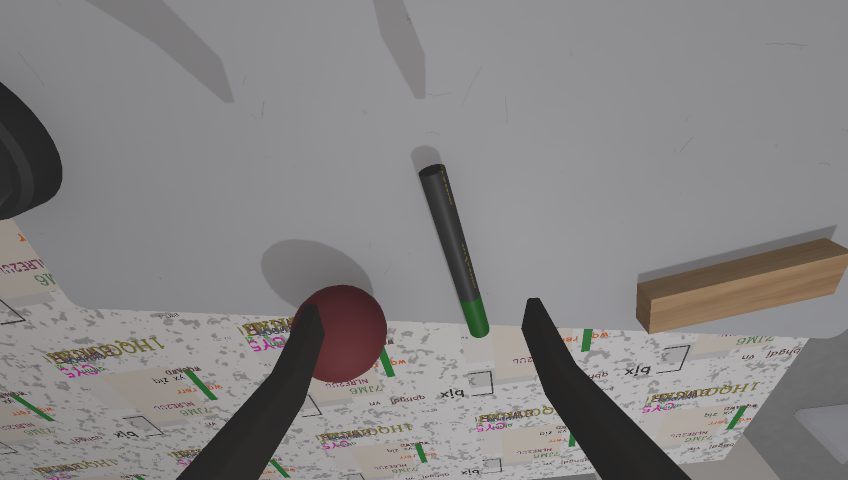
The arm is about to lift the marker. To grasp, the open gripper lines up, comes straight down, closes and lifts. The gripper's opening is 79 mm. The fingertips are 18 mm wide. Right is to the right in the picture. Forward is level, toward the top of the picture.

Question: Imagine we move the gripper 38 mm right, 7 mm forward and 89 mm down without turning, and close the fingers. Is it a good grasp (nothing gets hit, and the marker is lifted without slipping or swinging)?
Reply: Yes
